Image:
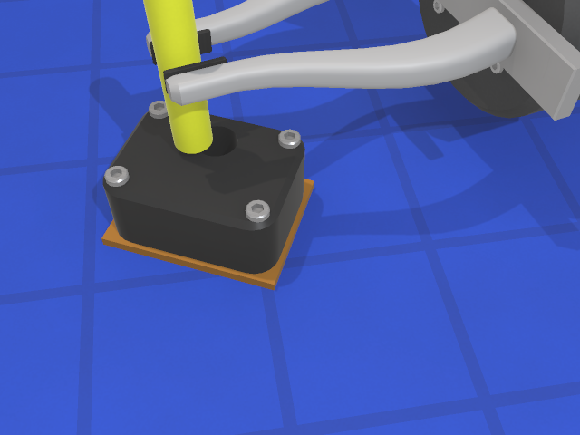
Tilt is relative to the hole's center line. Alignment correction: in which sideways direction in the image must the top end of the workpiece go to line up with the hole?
Right
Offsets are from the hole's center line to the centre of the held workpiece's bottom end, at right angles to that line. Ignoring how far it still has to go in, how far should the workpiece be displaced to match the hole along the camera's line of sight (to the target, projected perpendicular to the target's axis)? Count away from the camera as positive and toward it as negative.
+2.1 mm
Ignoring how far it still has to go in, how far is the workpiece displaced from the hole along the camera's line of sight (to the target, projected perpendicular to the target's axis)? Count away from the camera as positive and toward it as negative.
-2.1 mm
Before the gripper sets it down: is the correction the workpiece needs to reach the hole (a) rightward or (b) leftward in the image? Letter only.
a
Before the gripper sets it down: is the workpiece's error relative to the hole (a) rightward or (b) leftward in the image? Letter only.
b
